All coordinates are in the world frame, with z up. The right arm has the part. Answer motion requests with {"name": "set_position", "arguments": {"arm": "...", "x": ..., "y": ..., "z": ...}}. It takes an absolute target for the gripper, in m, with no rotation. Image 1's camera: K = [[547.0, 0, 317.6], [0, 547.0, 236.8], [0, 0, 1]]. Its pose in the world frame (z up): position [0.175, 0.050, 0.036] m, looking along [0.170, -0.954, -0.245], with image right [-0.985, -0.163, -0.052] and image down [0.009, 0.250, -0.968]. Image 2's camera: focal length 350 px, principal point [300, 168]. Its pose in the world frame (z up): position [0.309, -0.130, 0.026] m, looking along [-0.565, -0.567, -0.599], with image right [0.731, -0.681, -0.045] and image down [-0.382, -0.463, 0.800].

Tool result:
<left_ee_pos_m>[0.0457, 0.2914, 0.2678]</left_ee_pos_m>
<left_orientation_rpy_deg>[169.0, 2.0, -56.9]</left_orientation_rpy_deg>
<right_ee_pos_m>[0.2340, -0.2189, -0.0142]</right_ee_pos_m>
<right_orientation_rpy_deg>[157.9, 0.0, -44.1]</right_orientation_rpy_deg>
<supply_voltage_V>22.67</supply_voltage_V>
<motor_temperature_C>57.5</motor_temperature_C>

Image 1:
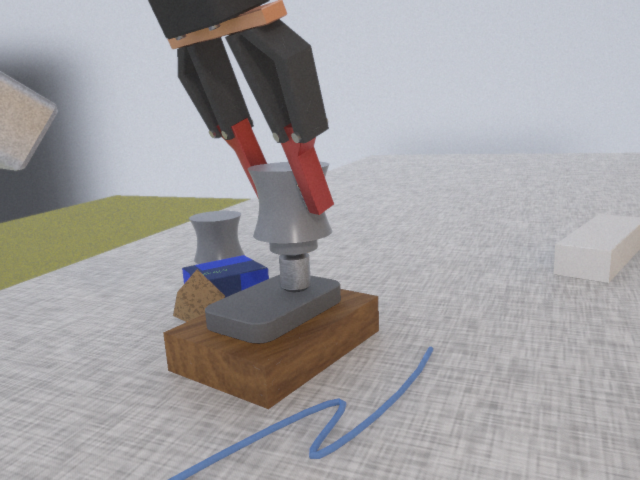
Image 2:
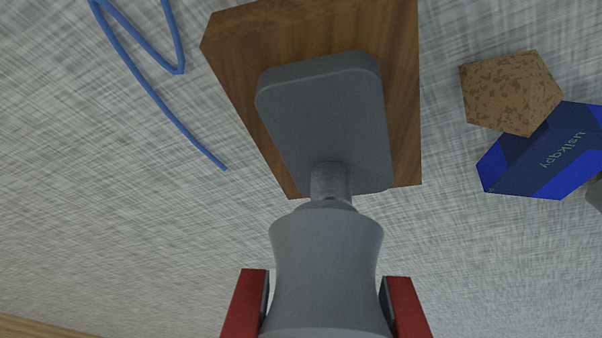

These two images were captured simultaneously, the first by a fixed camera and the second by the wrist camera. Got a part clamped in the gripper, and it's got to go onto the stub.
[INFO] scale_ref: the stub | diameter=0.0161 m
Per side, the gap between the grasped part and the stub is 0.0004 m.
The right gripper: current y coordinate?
-0.2189 m
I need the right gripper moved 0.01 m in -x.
{"name": "set_position", "arguments": {"arm": "right", "x": 0.2240, "y": -0.2189, "z": -0.0142}}
